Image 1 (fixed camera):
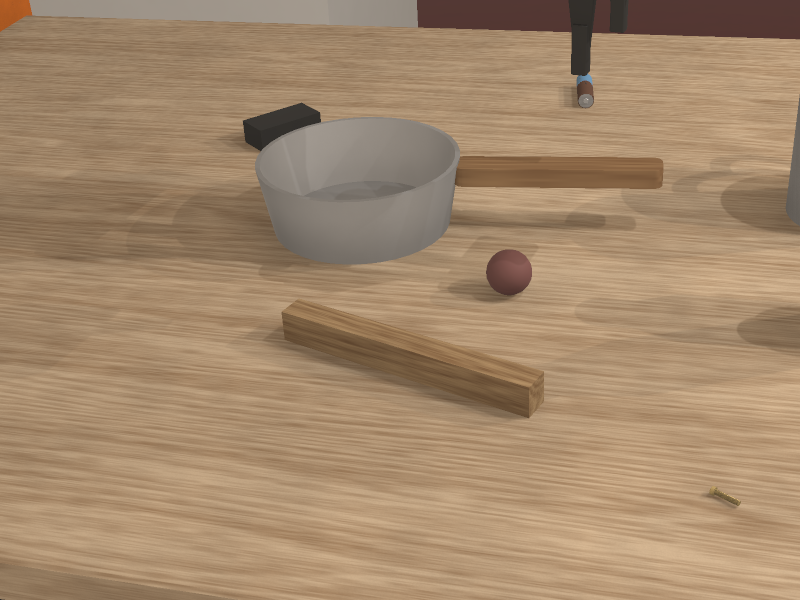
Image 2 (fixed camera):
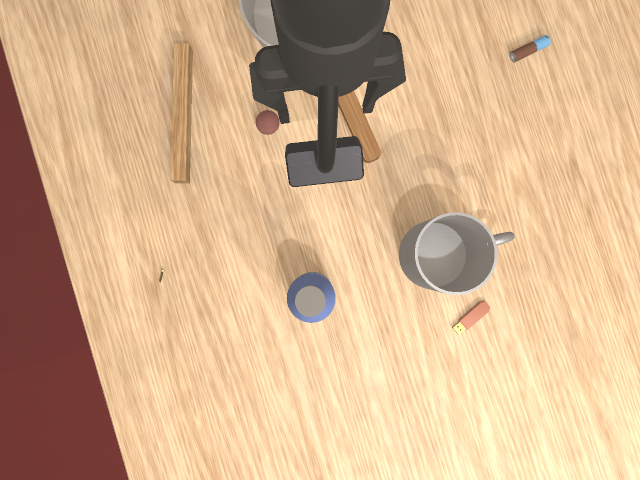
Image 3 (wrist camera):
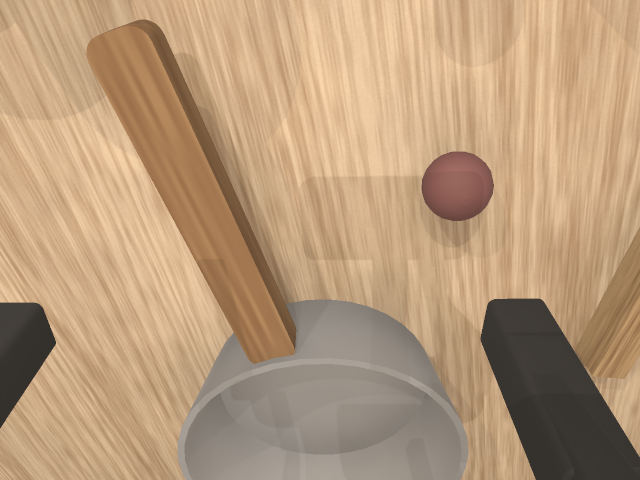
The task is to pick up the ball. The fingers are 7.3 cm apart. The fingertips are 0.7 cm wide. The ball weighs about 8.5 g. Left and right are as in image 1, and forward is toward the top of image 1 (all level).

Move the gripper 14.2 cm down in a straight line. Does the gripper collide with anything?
Yes
